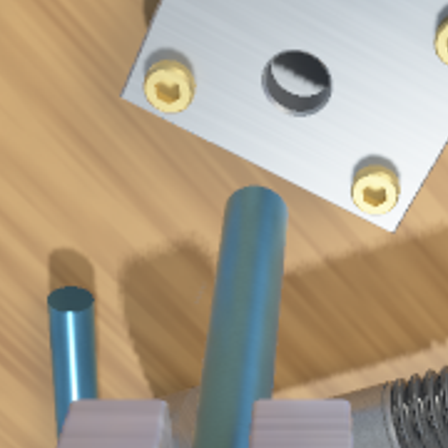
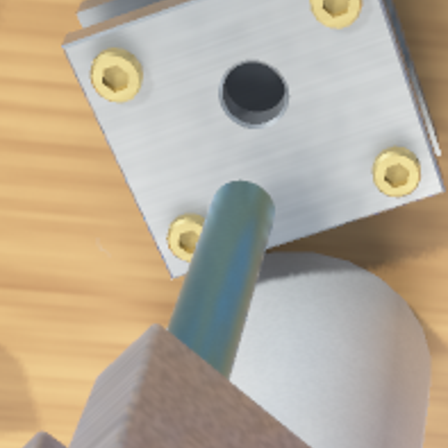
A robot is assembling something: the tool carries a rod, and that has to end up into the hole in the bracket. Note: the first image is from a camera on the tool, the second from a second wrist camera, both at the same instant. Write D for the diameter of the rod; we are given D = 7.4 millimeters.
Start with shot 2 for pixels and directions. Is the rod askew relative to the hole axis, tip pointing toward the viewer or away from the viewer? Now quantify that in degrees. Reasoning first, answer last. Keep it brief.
If it were straight, the rod would be seen about 25° from end-on
It's seen about 28° from end-on
Its back end leans 28 - 25 = 3° away from the viewer, so its tip points toward the viewer
Answer: Toward, 3°
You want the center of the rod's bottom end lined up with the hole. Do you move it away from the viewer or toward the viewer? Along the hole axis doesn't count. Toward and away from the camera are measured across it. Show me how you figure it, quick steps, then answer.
Shot 2: tip at [243, 210], hole at [253, 95]
Shot 1: tip at [256, 213], hole at [297, 83]
Let g be the gap along the axis, d the offset away from shot 2's camera, and s the offset to the right in shot 2
s ≈ 0.6 mm
In shot 2 it looks 12.8 mm out along the axis: 0.35 g + 0.94 d = 12.8
In shot 1 it looks 15.2 mm out along the axis: 0.46 g - 0.7 d - 0.55 s = 15.2
Solving: g = 34.8 mm, d = 0.7 mm
Answer: Toward
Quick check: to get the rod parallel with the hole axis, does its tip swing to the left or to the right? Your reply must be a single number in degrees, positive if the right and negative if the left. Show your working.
Tip at [243, 210]
20 mm back along its center line: [215, 297]
If it were straight, that would be at [232, 290]
The difference has a component of 15.9 px to the left
At about 9.65 px/mm, that's 15.9 / 9.65 = 1.6 mm
Its back end leans asin(1.6 / 20) = 5° that way, so its tip points to the right
Answer: -5
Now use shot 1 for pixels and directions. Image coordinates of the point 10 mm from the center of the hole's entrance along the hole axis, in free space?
[285, 119]
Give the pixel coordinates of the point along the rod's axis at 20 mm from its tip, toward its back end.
[244, 316]
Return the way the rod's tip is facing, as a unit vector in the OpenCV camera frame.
[0.00, -0.71, 0.71]
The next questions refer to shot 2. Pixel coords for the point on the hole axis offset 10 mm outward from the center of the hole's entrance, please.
[250, 123]
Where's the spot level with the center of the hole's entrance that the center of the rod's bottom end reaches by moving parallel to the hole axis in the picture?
[257, 100]
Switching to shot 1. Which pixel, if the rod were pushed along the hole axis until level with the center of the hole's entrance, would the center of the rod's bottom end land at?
[298, 77]
